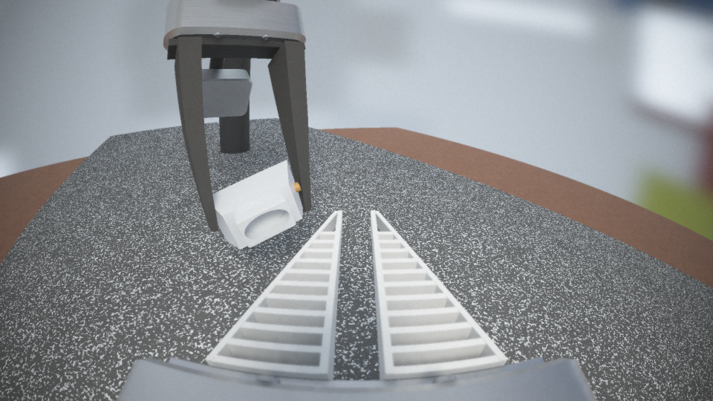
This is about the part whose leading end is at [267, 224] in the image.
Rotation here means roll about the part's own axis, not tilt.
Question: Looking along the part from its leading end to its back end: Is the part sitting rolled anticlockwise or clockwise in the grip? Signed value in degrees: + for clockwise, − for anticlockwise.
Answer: -19.8
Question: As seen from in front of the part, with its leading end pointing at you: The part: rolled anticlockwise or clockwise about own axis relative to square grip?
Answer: anticlockwise
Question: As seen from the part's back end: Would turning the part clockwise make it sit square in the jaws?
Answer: no
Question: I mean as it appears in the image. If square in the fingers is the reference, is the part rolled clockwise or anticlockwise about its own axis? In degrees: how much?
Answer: anticlockwise, 19.8 deg
